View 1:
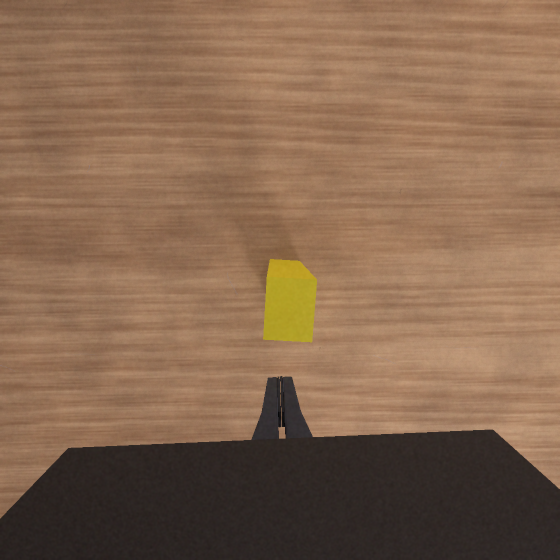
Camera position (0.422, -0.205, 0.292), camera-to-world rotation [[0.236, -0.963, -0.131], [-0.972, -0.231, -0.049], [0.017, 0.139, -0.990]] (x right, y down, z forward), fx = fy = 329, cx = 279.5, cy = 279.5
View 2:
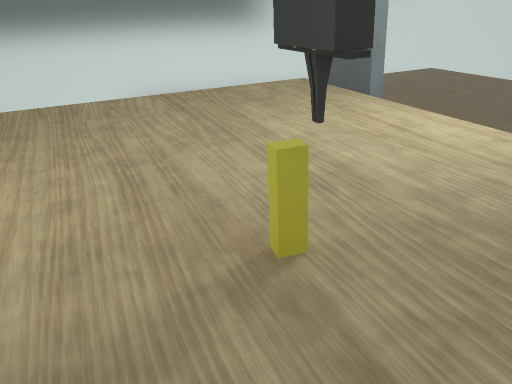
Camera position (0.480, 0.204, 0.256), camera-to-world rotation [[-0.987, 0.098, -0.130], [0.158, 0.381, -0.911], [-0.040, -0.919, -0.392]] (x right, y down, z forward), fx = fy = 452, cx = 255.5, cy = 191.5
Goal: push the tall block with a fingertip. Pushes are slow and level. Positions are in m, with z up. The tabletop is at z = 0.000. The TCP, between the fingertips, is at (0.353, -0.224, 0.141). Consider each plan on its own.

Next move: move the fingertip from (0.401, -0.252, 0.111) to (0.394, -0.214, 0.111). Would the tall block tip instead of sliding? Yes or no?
Yes

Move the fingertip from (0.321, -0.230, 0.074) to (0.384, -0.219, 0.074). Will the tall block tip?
Yes.

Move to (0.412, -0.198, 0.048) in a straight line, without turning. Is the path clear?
No.

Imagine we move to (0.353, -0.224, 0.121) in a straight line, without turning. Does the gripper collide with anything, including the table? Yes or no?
No
